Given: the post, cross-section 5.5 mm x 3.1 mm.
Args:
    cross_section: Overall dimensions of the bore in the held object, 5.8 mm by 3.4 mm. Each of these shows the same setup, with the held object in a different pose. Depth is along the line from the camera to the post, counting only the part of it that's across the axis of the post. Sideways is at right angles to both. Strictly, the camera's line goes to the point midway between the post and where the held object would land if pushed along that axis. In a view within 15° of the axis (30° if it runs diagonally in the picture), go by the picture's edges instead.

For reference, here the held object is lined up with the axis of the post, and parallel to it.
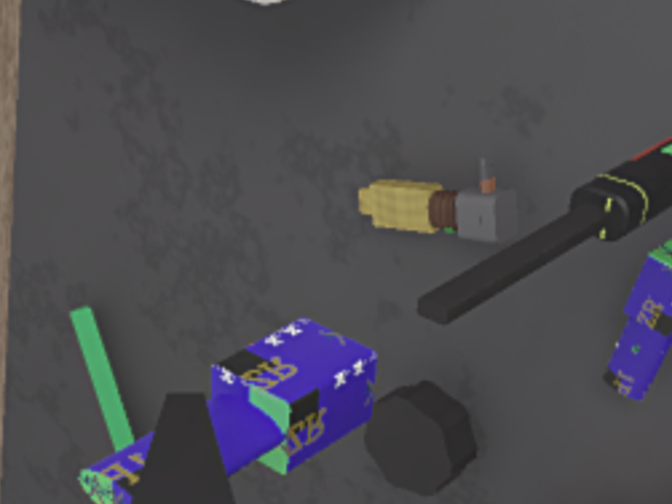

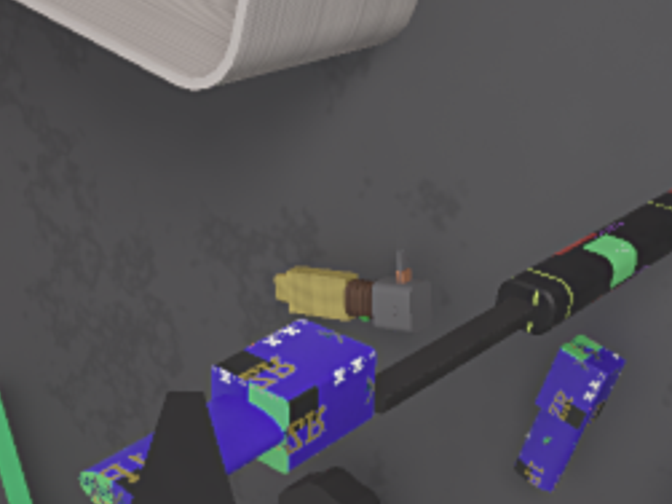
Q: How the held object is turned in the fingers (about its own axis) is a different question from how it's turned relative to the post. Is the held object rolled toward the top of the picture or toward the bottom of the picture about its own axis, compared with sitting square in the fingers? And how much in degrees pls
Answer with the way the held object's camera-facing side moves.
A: 3° up

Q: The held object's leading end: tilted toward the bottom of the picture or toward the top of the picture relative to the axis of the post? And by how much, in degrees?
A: 1° up

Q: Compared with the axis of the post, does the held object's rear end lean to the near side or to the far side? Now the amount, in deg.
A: 6° to the far side

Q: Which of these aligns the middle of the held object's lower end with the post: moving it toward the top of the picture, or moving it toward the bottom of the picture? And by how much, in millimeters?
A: 6.4 mm down

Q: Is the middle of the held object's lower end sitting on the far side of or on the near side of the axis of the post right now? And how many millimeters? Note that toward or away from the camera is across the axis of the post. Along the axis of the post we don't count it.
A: 7.1 mm to the near side
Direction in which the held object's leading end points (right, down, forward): [0.71, -0.39, 0.59]

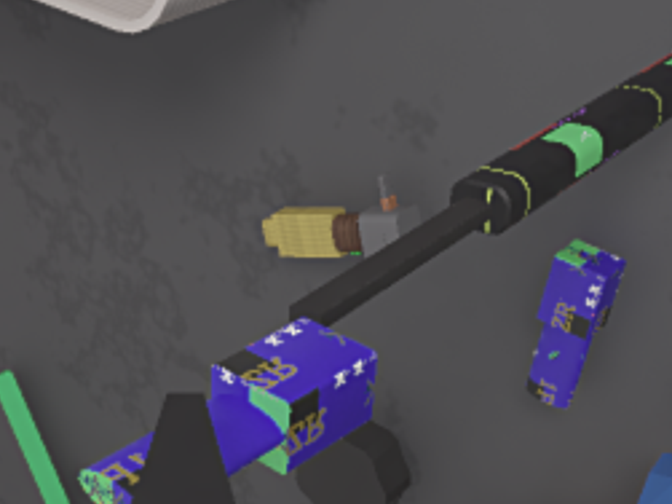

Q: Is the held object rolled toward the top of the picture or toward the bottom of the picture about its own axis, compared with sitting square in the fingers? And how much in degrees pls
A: 0°

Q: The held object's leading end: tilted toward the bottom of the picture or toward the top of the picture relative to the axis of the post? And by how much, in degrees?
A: 3° down

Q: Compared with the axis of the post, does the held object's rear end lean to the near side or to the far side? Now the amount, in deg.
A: 3° to the far side

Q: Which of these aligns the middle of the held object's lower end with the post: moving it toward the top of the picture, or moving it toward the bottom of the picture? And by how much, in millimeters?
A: 8.2 mm up

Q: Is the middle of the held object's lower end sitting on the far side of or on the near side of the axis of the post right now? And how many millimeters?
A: 0.5 mm to the near side
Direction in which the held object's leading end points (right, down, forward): [0.71, -0.39, 0.59]

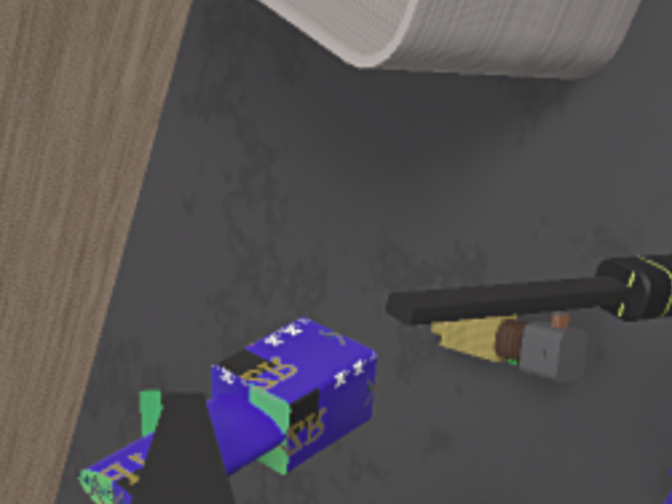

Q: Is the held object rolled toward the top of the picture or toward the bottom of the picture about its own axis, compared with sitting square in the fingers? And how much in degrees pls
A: 0°

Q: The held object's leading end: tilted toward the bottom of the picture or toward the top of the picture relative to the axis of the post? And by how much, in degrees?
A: 17° up

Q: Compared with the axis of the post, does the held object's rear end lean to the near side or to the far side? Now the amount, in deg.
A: 6° to the near side

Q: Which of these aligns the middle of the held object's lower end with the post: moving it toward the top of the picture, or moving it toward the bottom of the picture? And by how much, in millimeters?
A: 7.3 mm up

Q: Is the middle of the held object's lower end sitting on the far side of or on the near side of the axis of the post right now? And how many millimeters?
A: 3.5 mm to the far side
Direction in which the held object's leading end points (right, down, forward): [0.71, -0.39, 0.59]

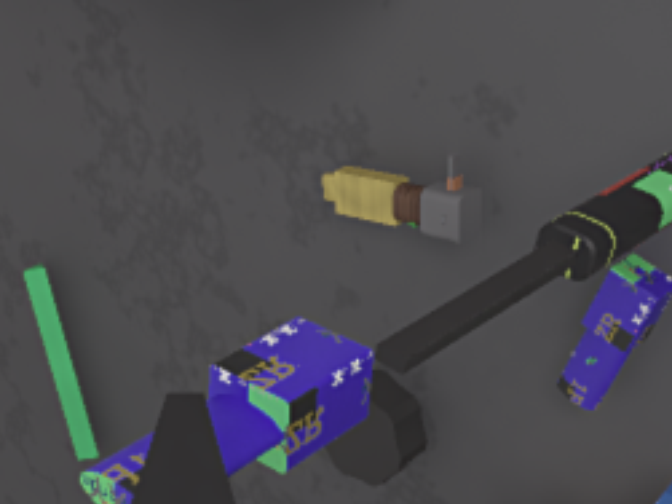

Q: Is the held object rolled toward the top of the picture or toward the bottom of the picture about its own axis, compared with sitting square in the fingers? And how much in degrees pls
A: 0°

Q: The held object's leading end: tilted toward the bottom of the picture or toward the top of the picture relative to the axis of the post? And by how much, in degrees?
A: 1° up

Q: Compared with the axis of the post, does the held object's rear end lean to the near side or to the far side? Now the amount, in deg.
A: 1° to the near side

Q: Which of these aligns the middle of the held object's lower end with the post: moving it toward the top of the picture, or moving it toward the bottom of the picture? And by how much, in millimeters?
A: 3.4 mm down
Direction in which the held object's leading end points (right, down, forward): [0.69, -0.39, 0.61]

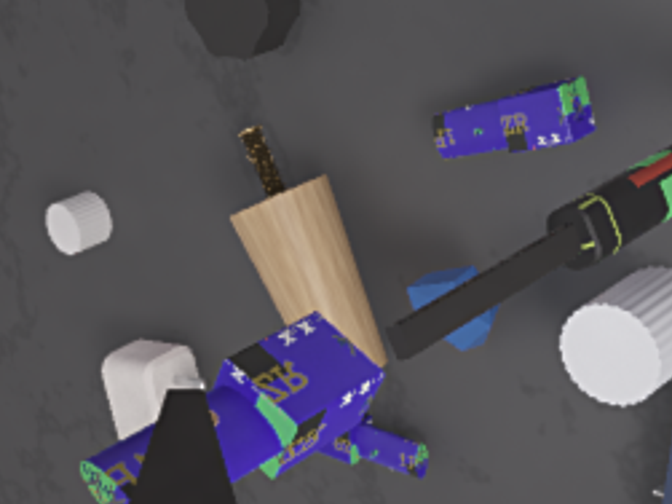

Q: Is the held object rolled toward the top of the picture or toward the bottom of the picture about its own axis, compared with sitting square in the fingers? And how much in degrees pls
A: 20° down

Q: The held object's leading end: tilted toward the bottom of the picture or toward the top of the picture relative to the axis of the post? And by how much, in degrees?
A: 0°

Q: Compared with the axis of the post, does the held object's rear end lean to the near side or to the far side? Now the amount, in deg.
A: 0°

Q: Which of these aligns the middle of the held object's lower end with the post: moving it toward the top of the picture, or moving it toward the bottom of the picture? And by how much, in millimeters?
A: 1.4 mm down

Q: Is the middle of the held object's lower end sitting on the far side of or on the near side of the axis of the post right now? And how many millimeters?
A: 1.0 mm to the near side
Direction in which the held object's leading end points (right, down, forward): [0.72, -0.39, 0.58]

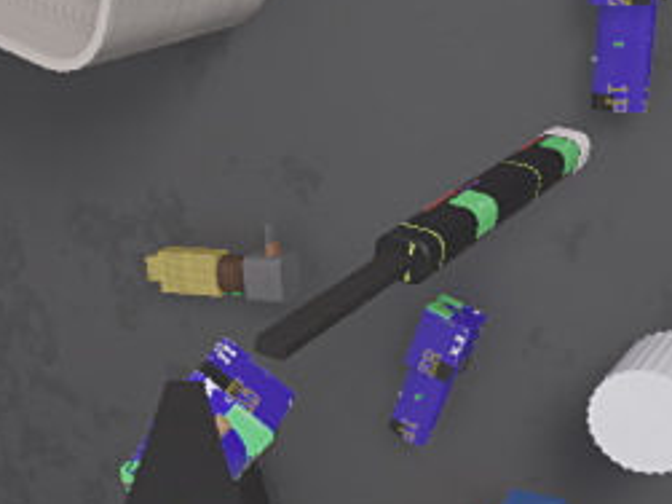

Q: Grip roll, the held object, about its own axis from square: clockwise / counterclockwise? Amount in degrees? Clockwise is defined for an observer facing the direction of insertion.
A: 34° clockwise

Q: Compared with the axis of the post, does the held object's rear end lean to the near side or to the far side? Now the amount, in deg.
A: 20° to the near side

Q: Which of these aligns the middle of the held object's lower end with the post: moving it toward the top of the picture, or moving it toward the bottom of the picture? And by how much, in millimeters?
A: 2.8 mm up

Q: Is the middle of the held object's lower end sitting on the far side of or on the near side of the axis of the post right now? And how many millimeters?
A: 0.5 mm to the near side
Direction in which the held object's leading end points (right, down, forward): [0.24, -0.30, 0.92]
